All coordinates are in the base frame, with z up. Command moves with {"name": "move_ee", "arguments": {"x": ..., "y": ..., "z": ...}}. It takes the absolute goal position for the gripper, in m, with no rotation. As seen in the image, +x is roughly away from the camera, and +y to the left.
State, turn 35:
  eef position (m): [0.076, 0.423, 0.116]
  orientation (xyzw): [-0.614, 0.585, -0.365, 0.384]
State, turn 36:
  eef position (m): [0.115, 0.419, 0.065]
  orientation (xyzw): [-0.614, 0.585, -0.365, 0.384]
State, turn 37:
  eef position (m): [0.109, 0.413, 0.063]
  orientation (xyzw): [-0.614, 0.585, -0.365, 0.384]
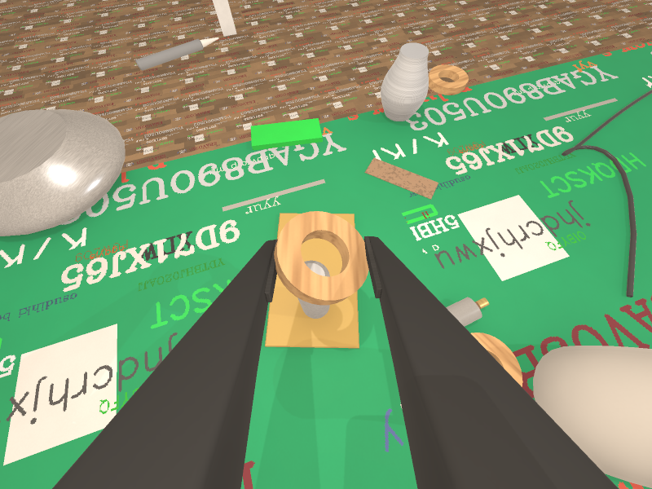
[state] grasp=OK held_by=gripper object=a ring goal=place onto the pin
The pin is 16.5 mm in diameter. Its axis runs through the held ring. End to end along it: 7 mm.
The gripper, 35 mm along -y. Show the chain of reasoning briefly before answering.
Now at [0.109, 0.413, 0.063]
Move by [0.000, -0.035, 0.000]
x: 0.109 + 0.000 = 0.109
y: 0.413 - 0.035 = 0.378
z: 0.063 + 0.000 = 0.063
Final answer: {"name": "move_ee", "arguments": {"x": 0.109, "y": 0.378, "z": 0.063}}

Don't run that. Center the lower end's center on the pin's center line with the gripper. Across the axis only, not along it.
{"name": "move_ee", "arguments": {"x": 0.105, "y": 0.417, "z": 0.063}}
